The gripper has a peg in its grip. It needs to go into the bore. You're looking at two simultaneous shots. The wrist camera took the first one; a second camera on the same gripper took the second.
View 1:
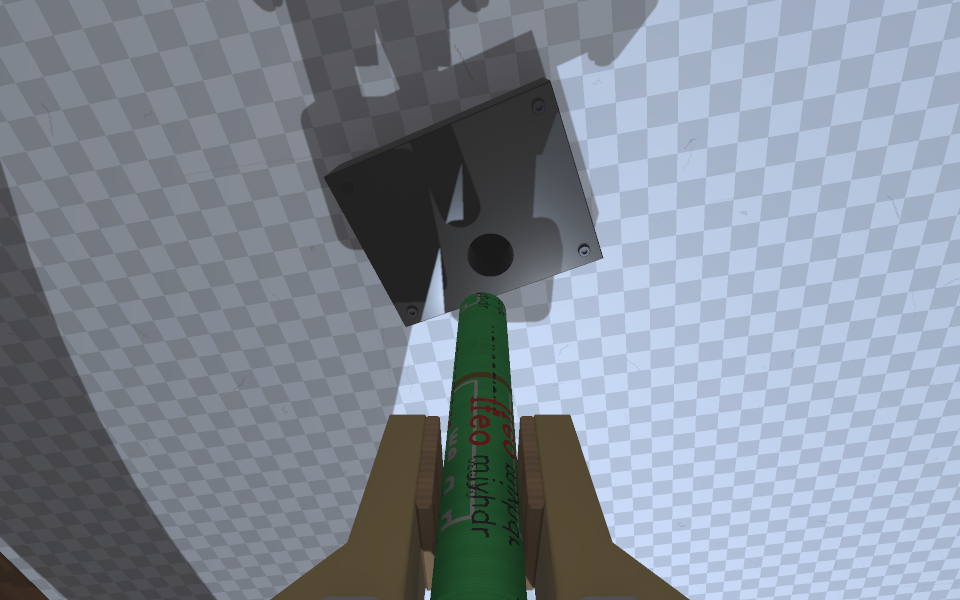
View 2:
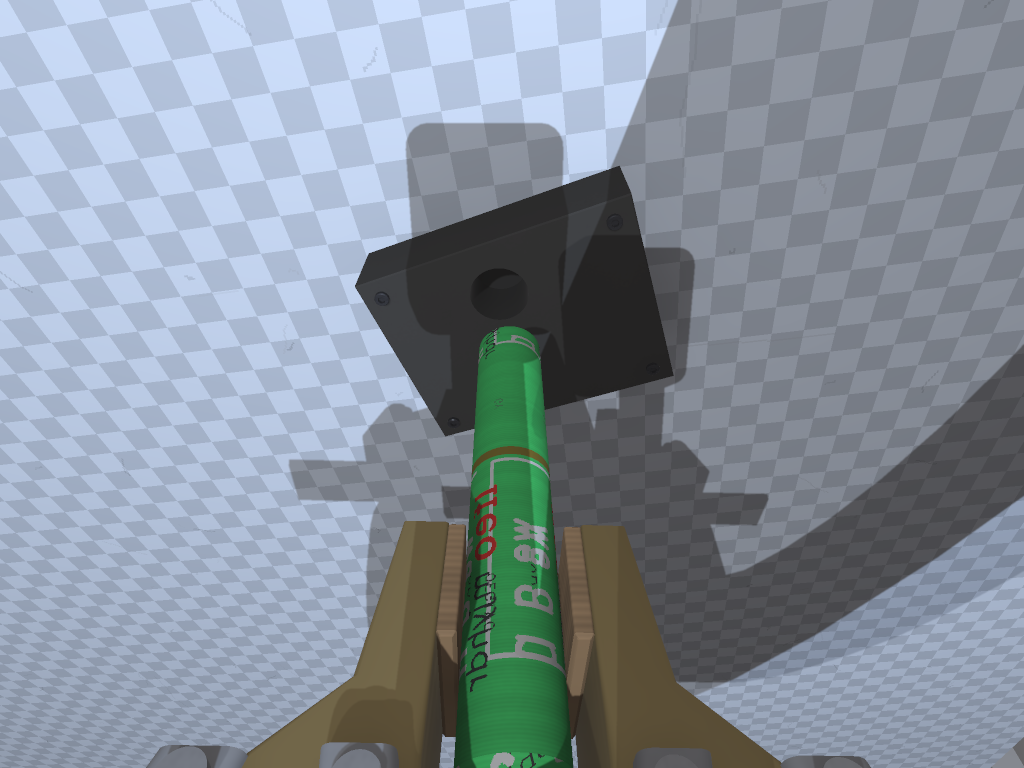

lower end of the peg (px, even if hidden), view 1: [482, 310]
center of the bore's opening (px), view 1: [490, 255]
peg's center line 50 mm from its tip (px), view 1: [480, 436]
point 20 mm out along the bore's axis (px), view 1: [491, 280]
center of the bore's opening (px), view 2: [499, 294]
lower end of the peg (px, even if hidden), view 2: [509, 348]
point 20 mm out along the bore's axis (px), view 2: [498, 336]
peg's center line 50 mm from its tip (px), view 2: [511, 531]
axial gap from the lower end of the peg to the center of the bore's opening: 30.8 mm
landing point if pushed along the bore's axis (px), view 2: [509, 280]
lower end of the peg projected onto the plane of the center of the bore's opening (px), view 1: [482, 267]

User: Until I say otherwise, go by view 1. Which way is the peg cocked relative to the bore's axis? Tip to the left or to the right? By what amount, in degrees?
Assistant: 0°

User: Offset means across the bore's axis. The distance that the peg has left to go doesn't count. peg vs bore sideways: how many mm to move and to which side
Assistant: 2.8 mm, right

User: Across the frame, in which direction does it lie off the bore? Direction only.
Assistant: left

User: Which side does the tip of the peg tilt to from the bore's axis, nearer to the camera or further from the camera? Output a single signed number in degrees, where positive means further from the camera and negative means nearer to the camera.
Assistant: -1

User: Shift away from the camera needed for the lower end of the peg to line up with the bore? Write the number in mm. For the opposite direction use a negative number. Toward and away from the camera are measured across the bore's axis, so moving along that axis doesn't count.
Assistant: -4.4
